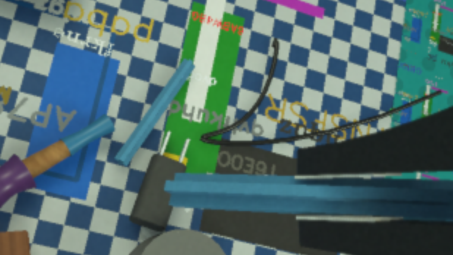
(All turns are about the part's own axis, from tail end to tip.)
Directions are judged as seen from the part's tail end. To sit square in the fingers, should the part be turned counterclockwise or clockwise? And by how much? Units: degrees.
17 degrees counterclockwise
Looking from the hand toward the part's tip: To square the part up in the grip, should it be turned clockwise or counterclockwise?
Counterclockwise
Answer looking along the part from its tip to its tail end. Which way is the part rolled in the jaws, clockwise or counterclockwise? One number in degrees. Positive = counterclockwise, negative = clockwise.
17
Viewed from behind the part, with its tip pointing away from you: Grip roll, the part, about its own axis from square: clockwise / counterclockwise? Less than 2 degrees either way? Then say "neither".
Clockwise
